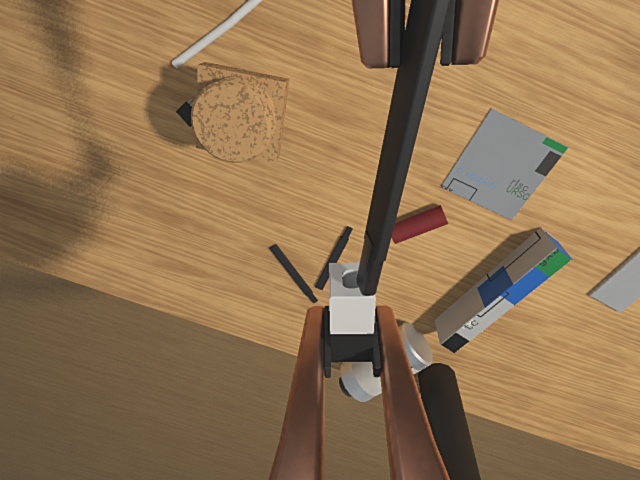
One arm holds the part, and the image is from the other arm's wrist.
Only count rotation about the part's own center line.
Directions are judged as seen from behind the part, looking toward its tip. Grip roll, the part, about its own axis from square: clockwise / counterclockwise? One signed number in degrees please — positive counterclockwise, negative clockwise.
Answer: 30
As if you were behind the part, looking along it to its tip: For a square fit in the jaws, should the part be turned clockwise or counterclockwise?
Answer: clockwise
